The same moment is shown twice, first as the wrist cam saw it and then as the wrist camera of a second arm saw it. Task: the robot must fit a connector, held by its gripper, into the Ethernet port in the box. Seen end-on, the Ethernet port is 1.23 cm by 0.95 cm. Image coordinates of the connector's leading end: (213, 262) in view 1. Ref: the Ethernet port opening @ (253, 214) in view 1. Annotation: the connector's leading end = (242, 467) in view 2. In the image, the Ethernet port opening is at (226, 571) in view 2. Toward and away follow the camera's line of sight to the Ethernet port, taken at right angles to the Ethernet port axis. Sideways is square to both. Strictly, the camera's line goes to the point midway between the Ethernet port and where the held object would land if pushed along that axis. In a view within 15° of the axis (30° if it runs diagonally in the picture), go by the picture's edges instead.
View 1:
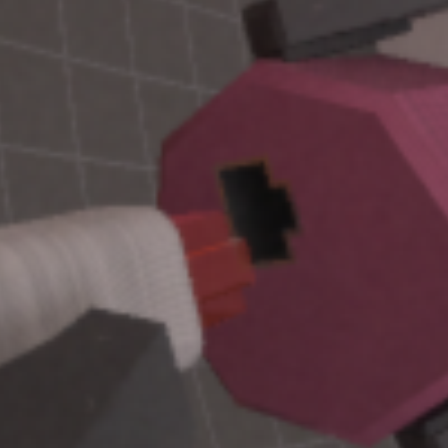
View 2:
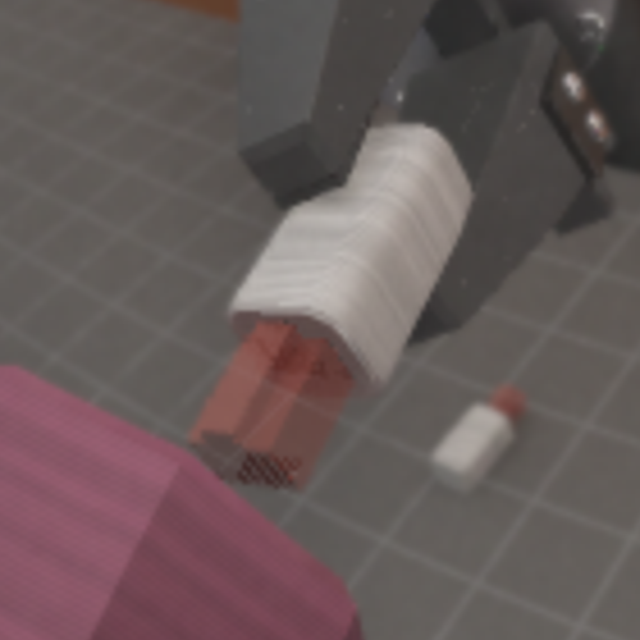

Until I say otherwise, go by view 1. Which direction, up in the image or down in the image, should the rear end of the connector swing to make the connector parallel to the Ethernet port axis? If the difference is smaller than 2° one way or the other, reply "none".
none
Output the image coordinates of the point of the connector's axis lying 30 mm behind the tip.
(50, 315)
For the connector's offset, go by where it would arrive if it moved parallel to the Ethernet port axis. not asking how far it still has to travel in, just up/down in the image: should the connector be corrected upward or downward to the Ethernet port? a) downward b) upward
b
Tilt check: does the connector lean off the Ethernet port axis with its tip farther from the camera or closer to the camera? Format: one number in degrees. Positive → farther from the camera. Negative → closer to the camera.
0
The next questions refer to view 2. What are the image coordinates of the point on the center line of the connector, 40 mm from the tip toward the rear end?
(389, 201)
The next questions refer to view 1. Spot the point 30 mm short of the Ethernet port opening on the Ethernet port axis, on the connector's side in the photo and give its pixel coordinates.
(109, 253)
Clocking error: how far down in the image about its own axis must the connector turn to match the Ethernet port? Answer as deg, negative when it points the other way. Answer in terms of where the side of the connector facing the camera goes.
-5
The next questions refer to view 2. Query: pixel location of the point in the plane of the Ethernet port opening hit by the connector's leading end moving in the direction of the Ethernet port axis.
(194, 562)
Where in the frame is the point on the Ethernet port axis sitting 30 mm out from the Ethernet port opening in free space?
(344, 338)
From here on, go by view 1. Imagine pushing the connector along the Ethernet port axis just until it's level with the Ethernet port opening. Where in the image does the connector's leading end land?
(262, 245)
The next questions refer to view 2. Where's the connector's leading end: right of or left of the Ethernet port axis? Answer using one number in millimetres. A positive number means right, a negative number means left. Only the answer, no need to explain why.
-3
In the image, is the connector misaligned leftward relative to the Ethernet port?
Yes
